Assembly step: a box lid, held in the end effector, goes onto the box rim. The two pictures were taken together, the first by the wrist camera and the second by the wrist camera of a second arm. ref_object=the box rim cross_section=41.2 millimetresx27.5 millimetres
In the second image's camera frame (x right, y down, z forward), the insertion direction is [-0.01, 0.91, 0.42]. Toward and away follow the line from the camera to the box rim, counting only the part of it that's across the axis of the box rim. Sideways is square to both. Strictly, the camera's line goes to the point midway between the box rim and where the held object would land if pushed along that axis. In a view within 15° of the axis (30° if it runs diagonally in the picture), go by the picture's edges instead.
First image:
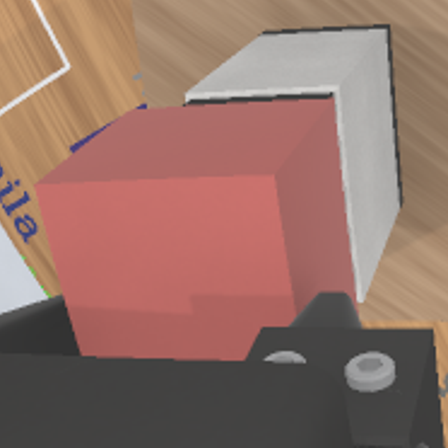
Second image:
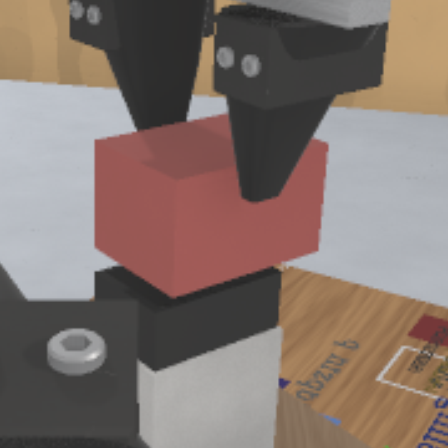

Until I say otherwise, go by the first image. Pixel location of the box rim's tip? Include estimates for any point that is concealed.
[245, 243]
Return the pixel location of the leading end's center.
[250, 245]
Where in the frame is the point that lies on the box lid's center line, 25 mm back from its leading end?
[195, 328]
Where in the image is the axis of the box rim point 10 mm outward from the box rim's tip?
[226, 272]
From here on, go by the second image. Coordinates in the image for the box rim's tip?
[188, 271]
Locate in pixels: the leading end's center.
[206, 250]
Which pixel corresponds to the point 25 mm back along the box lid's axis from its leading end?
[210, 159]
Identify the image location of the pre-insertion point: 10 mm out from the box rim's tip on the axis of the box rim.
[189, 237]
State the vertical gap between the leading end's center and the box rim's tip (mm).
6.7 mm
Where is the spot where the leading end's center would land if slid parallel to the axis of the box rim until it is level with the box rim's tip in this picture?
[205, 273]
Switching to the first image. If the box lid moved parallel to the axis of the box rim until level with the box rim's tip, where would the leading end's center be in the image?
[262, 227]
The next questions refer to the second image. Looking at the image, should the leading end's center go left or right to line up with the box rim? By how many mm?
Left, 4.6 mm
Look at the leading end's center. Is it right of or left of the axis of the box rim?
Right
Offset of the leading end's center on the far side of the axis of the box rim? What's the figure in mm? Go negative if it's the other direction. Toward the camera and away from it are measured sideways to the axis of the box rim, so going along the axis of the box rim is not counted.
-0.8
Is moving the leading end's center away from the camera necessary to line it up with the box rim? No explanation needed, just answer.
Yes
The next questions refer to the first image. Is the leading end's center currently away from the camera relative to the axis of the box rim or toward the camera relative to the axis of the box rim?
Toward
